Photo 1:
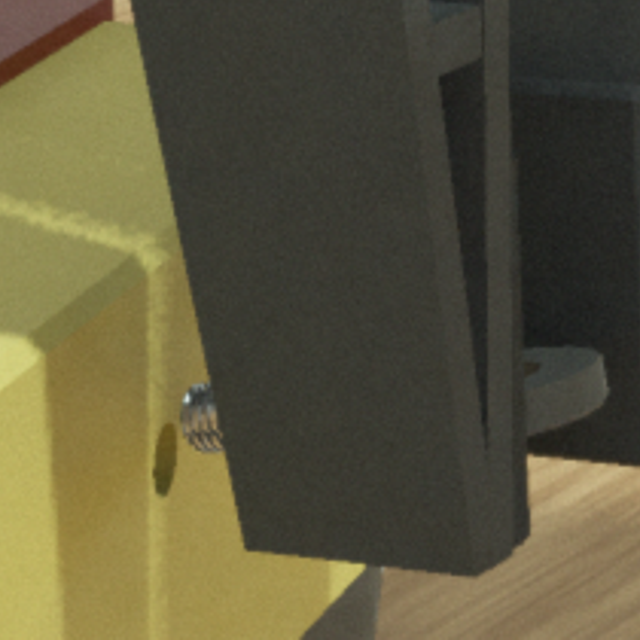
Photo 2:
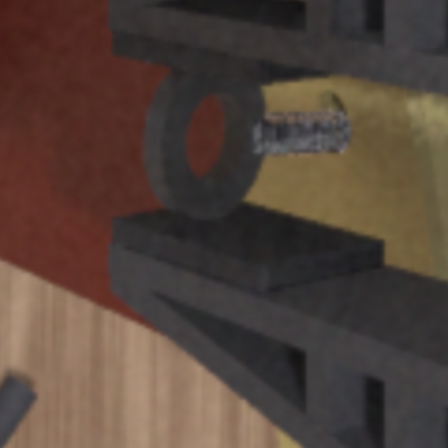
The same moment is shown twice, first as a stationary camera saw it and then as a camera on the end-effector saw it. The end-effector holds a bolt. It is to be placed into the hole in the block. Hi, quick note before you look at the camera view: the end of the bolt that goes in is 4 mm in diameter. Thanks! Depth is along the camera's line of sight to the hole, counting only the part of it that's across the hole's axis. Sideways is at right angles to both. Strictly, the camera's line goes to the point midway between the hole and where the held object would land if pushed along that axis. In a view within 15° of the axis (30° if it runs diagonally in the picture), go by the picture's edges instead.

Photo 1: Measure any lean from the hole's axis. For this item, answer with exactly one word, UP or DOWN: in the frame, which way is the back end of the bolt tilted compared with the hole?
UP
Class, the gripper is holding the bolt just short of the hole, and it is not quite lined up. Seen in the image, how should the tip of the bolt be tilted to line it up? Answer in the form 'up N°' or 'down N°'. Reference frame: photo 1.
up 7°
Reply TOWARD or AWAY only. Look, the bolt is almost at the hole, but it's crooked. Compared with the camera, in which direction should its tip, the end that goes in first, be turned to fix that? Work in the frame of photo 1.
TOWARD
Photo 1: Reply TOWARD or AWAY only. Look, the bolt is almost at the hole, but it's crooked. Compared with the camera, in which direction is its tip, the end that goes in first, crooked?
AWAY
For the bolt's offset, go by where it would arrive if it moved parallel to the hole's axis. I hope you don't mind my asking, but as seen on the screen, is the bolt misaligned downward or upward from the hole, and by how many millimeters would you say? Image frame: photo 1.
Upward, 2.5 mm
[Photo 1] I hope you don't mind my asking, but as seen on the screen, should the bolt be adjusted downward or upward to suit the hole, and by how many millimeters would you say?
Downward, 2.5 mm
